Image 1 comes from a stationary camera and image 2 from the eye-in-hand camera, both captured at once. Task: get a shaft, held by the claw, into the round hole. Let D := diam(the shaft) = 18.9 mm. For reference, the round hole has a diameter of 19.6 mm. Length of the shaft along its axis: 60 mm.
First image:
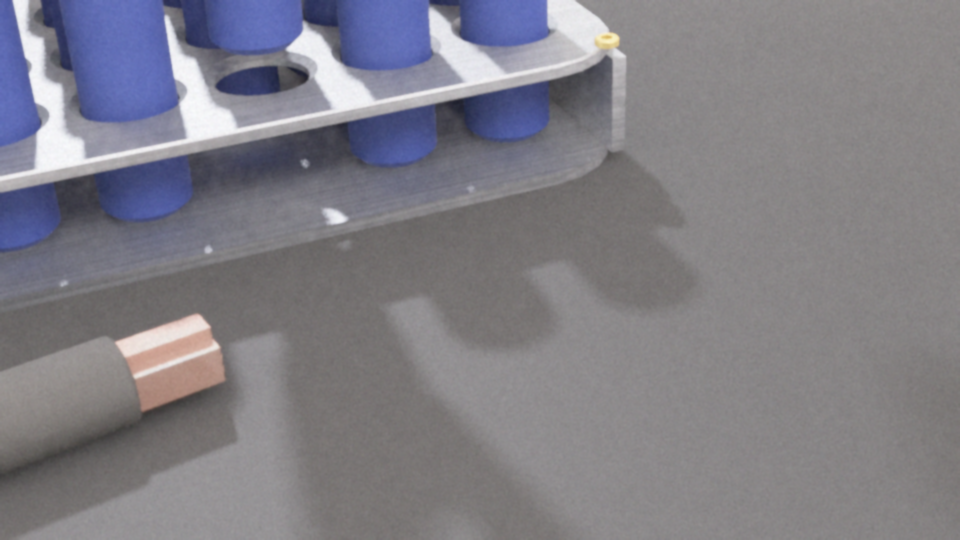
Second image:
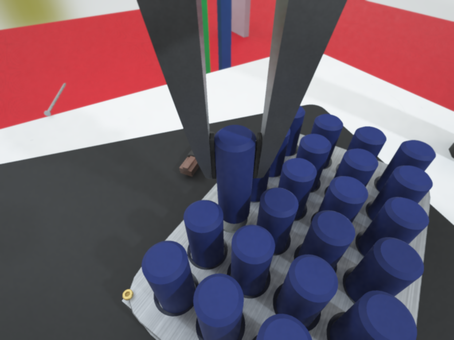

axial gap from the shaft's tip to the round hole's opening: 0.006 m
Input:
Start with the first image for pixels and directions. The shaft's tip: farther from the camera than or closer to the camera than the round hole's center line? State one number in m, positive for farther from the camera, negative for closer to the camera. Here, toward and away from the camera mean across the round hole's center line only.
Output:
+0.001
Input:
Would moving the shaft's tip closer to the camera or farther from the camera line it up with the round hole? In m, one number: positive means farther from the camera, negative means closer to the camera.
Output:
-0.001
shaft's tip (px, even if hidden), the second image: [234, 212]
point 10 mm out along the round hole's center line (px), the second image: [232, 207]
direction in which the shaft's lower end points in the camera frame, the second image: [0.02, 0.69, 0.72]
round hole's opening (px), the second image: [232, 216]
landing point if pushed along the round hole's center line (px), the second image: [233, 217]
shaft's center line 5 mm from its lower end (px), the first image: [254, 18]
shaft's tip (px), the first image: [257, 41]
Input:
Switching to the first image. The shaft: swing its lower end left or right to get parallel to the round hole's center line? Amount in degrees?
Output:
1.0° right
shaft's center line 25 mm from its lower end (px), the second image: [234, 186]
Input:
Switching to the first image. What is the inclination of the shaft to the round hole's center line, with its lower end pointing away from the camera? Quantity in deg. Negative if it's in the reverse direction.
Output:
-0.3
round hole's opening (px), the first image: [261, 72]
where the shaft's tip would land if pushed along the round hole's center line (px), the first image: [261, 69]
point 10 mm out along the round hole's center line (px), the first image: [255, 25]
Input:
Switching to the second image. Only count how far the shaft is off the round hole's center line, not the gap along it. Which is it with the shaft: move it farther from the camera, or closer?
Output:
Move it farther from the camera, 1 mm.
